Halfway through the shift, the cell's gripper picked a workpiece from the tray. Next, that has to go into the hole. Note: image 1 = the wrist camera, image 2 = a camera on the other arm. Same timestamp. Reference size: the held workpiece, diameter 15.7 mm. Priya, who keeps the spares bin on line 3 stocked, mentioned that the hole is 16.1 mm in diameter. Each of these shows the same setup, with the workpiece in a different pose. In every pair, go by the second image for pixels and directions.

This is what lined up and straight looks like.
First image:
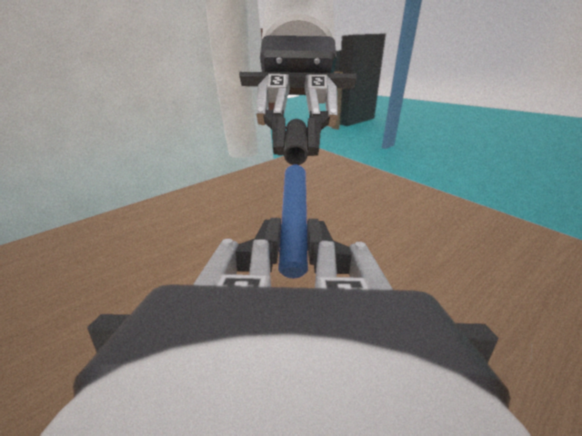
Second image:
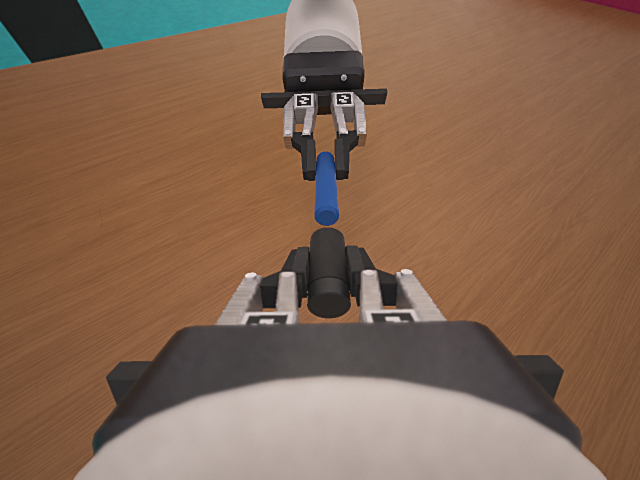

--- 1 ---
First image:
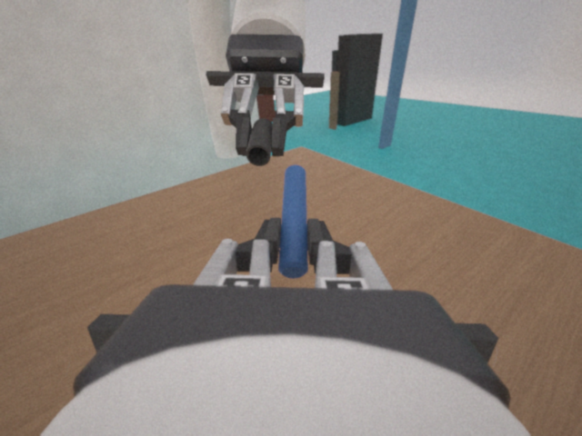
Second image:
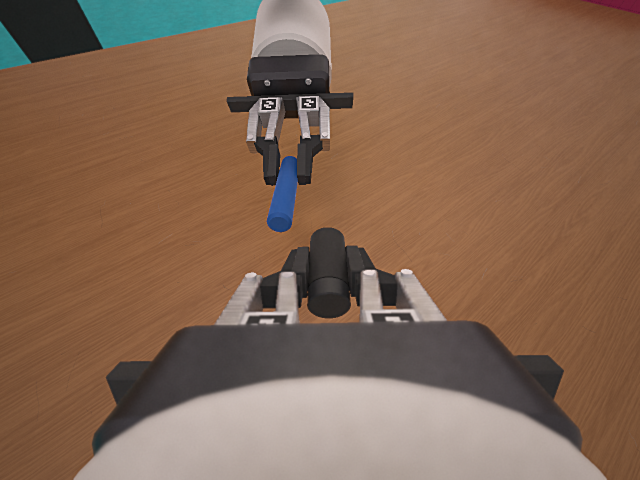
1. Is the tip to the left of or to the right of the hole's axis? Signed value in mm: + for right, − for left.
-29.2

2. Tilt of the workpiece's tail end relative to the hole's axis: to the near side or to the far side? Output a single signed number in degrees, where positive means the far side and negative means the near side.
0.0

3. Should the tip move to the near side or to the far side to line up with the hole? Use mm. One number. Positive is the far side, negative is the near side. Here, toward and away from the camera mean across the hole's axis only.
-5.6

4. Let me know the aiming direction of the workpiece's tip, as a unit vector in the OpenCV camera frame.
[0.00, 0.66, -0.75]

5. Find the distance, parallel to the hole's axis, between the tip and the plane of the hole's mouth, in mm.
17.9 mm

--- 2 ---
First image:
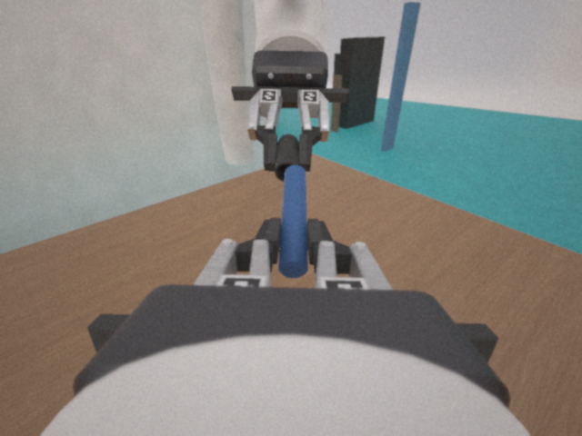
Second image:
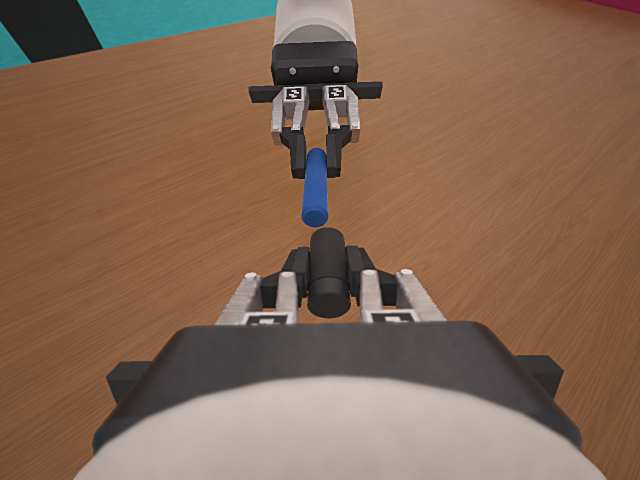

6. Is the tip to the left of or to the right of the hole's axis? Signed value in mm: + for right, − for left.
-7.2

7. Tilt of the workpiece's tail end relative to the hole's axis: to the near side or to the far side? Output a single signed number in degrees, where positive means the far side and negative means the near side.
0.0

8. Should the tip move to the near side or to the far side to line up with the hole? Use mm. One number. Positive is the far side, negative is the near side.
7.9

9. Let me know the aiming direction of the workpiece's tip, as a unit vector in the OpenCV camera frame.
[0.00, 0.66, -0.75]

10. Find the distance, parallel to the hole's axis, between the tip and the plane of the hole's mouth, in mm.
10.1 mm
